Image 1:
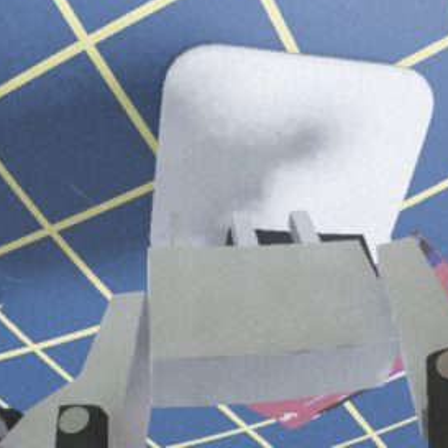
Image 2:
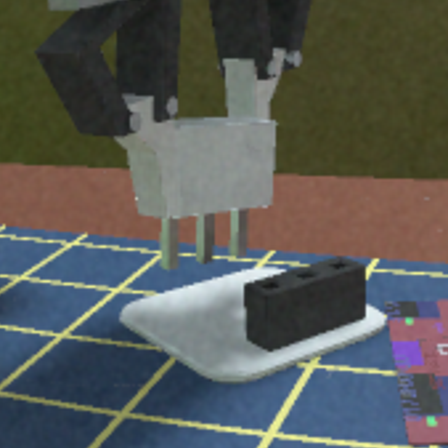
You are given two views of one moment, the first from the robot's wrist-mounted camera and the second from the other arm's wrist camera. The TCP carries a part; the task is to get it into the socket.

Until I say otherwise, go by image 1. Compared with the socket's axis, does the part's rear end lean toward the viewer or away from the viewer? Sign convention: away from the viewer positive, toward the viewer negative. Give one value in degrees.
+1
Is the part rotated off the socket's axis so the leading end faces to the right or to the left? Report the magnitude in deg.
5 deg left
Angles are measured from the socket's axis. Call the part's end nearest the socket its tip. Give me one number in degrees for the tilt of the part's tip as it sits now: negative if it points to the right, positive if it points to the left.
+5°
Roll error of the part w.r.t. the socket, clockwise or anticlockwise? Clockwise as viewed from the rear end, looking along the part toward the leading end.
anticlockwise
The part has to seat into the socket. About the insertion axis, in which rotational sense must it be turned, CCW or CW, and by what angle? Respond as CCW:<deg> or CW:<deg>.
CW:3
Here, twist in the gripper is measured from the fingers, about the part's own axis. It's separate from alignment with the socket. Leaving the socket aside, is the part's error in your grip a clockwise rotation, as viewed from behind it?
Yes
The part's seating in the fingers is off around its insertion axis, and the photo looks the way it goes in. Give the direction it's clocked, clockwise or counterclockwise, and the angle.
clockwise, 21°
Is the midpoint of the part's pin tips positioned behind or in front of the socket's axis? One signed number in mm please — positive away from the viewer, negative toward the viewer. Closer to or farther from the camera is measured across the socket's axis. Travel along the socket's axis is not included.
-27.0
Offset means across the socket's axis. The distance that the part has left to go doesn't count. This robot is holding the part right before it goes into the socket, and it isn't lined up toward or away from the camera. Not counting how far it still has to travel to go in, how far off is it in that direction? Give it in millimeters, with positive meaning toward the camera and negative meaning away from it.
+27.0 mm
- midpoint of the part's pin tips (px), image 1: (239, 218)
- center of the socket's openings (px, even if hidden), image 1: (304, 293)
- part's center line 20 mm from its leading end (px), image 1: (257, 289)
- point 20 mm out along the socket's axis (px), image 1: (317, 360)
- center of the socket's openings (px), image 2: (305, 273)
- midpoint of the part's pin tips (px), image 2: (204, 261)
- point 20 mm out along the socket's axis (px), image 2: (304, 203)
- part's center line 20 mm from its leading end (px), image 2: (206, 191)
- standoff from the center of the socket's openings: 1.8 mm
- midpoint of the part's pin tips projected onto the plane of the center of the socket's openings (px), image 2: (205, 267)
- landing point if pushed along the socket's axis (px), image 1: (239, 213)
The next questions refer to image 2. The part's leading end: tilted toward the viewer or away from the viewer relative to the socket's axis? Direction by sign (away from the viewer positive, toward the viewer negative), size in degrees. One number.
-3
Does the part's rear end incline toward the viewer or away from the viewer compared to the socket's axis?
away
